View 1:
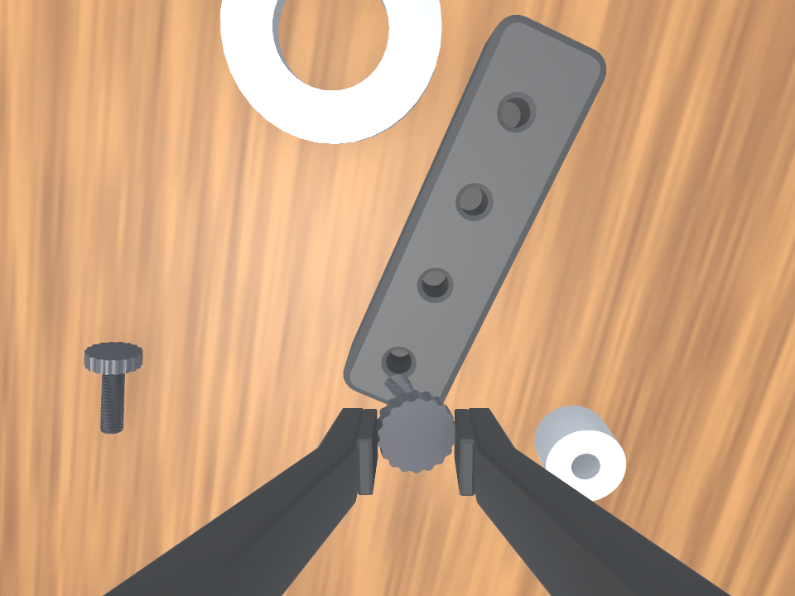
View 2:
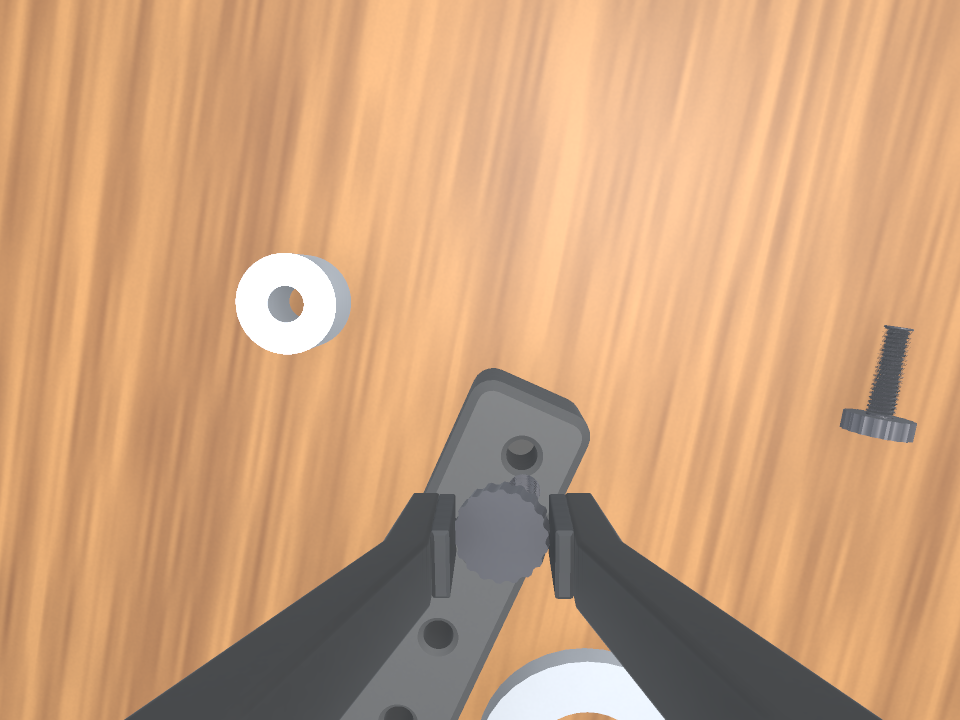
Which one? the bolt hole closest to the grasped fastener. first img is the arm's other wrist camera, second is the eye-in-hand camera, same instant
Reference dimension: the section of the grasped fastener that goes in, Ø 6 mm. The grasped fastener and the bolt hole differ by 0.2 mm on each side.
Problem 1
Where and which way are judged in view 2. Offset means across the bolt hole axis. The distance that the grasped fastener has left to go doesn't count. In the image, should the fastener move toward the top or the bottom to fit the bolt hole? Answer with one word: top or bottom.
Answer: top
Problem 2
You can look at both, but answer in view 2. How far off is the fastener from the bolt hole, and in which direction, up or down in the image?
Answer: 1.5 mm down
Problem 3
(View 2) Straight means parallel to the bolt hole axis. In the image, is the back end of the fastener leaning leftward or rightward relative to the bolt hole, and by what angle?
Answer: Leftward, 10°
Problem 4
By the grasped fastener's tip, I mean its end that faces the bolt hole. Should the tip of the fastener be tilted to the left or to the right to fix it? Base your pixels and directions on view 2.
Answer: The tip should be tilted to the left.
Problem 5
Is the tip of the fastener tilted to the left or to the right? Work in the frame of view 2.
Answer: The tip is tilted to the right.
